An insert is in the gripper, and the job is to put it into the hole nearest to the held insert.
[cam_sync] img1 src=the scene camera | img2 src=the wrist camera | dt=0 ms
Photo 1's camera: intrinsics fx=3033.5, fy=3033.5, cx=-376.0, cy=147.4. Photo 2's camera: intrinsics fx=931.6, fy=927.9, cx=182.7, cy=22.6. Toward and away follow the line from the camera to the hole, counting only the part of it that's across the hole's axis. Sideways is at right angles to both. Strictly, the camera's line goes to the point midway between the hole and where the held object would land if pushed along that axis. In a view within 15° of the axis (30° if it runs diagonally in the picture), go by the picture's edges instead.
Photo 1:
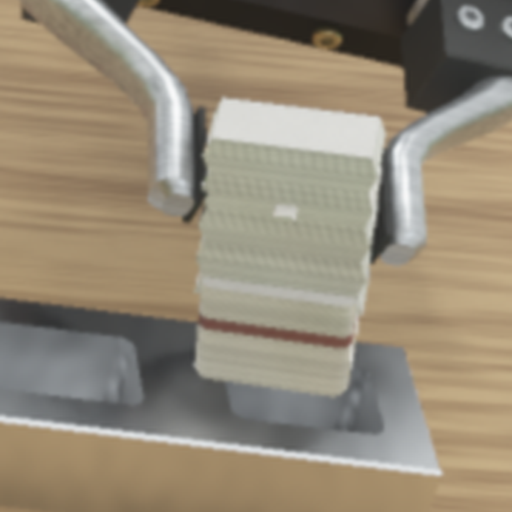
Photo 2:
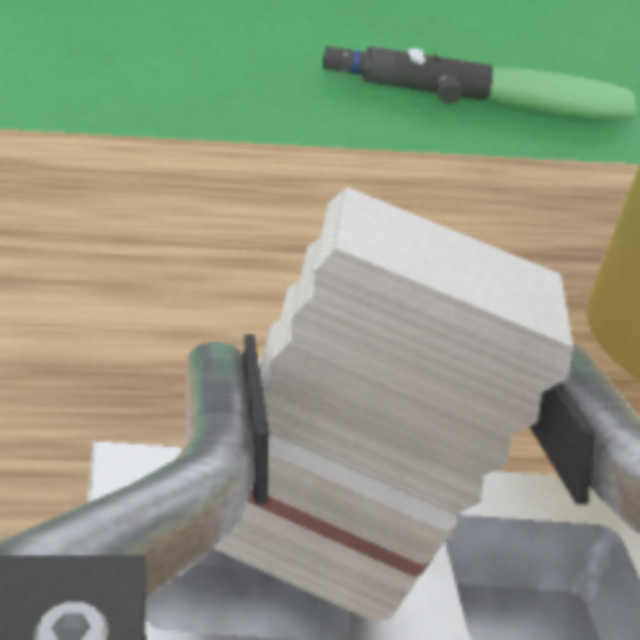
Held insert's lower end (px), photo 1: [275, 357]
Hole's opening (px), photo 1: [301, 392]
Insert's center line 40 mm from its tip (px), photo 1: [293, 159]
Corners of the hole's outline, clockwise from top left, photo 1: [218, 349], [368, 368], [387, 436], [232, 417]
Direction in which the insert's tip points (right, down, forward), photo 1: [0.05, 0.82, 0.56]
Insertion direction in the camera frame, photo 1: [-0.13, 0.82, 0.56]
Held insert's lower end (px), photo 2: [301, 526]
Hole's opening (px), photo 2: [244, 562]
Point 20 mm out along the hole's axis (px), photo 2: [267, 461]
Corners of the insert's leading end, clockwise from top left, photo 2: [229, 439], [392, 512], [385, 627], [201, 542]
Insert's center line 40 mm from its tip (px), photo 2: [428, 303]
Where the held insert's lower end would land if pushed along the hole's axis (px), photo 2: [292, 560]
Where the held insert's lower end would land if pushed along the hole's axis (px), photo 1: [264, 390]

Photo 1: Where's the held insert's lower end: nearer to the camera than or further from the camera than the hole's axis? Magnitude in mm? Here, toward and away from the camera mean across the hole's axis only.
Nearer, 2.8 mm

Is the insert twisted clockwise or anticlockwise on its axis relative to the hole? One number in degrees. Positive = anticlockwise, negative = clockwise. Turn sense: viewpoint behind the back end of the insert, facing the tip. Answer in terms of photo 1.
-15

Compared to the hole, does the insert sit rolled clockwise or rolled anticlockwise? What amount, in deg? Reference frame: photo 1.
Clockwise, 15 degrees

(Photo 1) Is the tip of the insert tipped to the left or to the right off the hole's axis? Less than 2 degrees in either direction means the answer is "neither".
Right

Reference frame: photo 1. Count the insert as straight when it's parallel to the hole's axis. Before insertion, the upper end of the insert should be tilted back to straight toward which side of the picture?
Right

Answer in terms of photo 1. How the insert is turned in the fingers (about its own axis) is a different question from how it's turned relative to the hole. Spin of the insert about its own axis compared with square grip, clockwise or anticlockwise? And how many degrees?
Clockwise, 15 degrees

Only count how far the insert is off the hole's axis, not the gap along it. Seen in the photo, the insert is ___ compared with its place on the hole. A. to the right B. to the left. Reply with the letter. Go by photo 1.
B

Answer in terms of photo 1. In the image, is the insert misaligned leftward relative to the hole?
Yes
